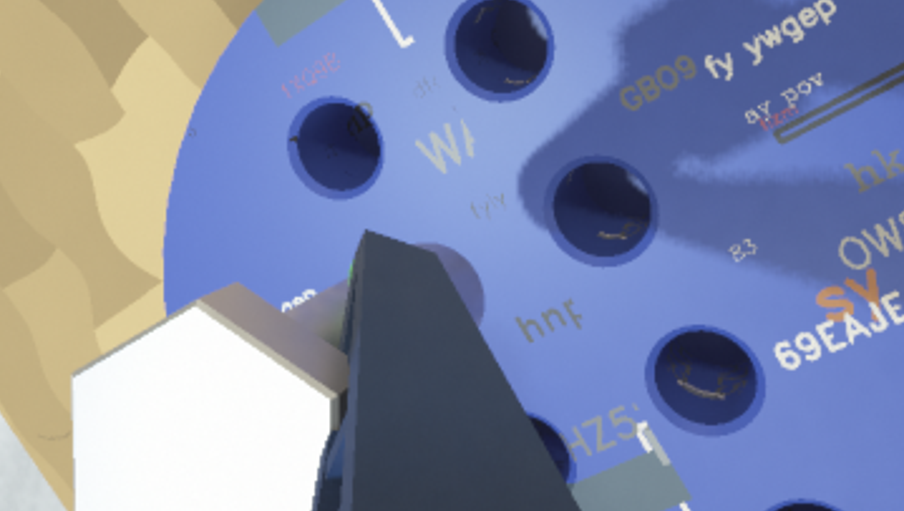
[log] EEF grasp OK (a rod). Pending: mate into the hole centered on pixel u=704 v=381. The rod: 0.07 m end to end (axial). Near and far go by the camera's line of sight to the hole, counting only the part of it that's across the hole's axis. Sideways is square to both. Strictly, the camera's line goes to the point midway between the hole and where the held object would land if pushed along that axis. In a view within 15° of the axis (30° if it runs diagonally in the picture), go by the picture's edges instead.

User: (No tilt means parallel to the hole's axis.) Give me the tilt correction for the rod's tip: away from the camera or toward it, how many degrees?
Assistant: Toward the camera, 8.0°

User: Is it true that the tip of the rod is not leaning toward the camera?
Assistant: Yes

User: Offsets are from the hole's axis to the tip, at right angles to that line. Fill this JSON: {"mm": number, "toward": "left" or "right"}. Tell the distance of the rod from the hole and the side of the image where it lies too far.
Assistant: {"mm": 39.0, "toward": "left"}

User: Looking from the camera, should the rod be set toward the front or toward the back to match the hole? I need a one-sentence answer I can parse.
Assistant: It should be set toward the back.
